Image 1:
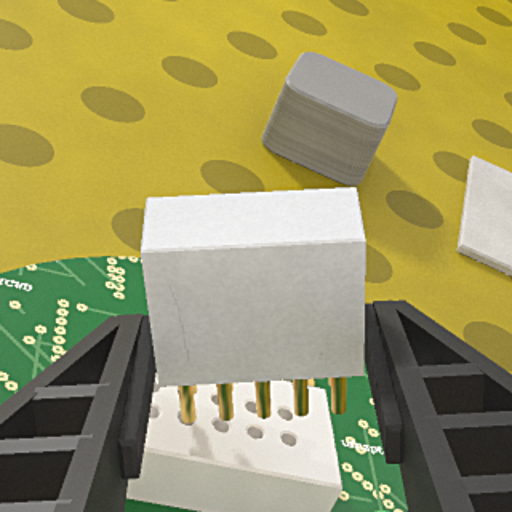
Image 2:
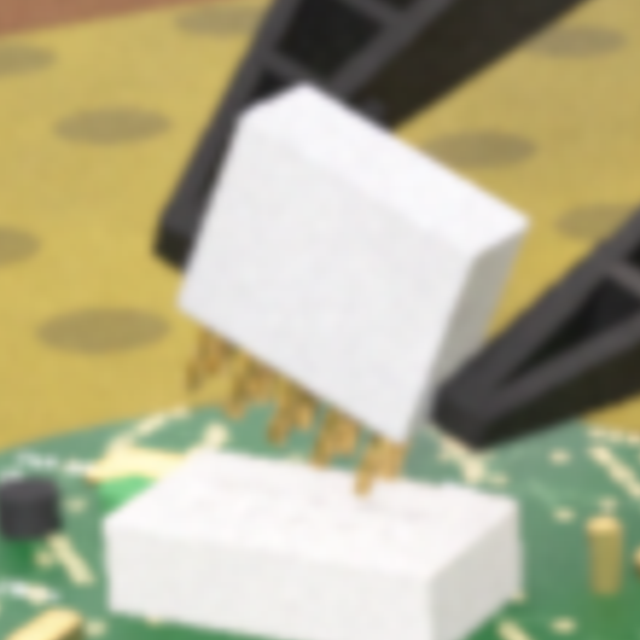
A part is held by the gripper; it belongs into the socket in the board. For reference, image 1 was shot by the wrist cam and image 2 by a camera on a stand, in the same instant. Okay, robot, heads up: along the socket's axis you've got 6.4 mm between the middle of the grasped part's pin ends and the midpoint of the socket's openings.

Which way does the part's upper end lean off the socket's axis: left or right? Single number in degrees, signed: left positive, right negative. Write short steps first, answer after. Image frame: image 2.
Leading end at [288, 432]
30 mm back along its center line: [384, 176]
If it were straight, that would be at [272, 139]
The difference has a component of 110.0 px right
At about 10.56 px/mm, that's 110.0 / 10.56 = 10.4 mm
Its upper end leans asin(10.4 / 30) = 20° that way, so its leading end points left
Answer: -20

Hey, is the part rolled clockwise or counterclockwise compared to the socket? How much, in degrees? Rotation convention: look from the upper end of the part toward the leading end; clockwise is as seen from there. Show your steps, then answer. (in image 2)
Across its leading end, its midline runs from [197, 375] to [381, 489]
Matched to the socket, that would run from [194, 376] to [383, 488]
So it's rolled about 3° clockwise
Answer: clockwise, 3 deg

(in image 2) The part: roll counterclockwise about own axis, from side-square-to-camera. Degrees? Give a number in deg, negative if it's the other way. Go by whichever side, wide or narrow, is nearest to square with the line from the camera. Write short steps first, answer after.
Across its leading end, its midline runs from [197, 375] to [381, 489]
Square to the camera, that would run from [181, 391] to [395, 472]
So it's rolled about 22° clockwise
Answer: -22

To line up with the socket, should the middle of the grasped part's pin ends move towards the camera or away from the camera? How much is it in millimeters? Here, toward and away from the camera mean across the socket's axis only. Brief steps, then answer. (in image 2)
Image 2: leading end at [288, 432], socket at [312, 508]
Image 1: leading end at [263, 400], socket at [221, 411]
Let g be the gap along the axis, d the offset away from image 2's camera, and s the offset to the right in image 2
s ≈ -1.9 mm
In image 2 it looks 7.6 mm out along the axis: 0.93 g + 0.38 d = 7.6
In image 1 it looks 4.6 mm across the axis (right is positive): 0.76 d - 0.65 s = 4.6
Solving: g = 6.4 mm, d = 4.4 mm
Answer: towards, 4.4 mm

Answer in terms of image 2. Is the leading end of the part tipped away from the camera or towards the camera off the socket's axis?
away

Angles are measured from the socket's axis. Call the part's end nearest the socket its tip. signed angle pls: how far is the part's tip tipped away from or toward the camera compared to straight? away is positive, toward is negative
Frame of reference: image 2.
+11°
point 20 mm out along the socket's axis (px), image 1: [270, 306]
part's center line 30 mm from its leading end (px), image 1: [252, 224]
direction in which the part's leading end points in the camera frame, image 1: [0.03, 0.82, 0.58]
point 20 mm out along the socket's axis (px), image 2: [302, 316]
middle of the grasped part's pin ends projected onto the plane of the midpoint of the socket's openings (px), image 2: [292, 492]
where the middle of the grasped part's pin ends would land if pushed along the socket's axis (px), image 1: [248, 432]

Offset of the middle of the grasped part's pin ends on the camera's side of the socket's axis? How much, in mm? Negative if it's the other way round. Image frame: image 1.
+1.4
